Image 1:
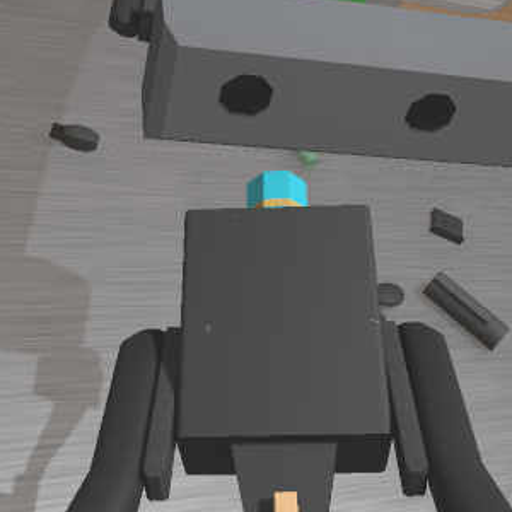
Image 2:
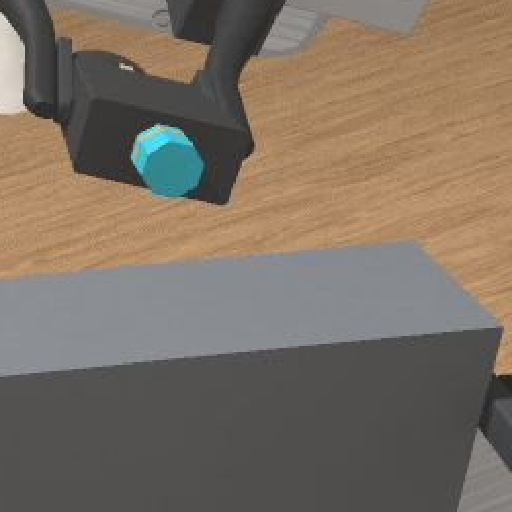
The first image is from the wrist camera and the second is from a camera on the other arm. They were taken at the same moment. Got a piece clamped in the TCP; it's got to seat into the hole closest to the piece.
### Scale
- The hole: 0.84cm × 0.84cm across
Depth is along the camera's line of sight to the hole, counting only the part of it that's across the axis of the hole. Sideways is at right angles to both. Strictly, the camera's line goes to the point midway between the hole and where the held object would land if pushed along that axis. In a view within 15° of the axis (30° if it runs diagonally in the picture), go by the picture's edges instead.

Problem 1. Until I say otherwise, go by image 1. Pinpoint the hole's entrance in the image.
[245, 96]
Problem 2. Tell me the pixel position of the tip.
[276, 188]
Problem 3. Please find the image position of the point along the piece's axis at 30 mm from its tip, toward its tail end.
[283, 420]
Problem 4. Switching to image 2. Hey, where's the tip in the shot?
[172, 170]
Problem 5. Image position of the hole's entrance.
[247, 327]
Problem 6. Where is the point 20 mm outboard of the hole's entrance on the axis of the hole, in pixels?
[182, 226]
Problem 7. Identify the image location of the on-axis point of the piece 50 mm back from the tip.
[109, 76]
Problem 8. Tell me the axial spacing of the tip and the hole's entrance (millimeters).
25.9 mm
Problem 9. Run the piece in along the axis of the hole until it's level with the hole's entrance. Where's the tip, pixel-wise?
[256, 288]
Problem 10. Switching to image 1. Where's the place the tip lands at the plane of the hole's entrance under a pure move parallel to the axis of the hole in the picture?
[249, 72]
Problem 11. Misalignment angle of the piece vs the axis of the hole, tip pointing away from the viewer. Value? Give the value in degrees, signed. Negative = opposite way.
-5.6
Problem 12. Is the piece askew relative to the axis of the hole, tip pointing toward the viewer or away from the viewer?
Toward
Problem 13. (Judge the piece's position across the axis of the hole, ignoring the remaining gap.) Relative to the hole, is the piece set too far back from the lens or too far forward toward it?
Too far forward toward the lens, 4.5 mm.
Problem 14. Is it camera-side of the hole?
Yes.
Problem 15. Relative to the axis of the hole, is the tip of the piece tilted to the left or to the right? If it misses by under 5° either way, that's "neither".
Right
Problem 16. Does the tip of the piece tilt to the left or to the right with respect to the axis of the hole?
Right
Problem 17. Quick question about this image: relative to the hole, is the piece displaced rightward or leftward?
It's displaced rightward.
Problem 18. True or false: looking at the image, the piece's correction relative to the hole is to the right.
False
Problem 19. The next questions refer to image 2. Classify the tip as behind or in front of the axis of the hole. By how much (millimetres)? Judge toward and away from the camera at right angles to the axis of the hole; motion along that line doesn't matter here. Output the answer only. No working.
In front, 3.8 mm
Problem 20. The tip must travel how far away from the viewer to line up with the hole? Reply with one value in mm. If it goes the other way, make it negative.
3.8
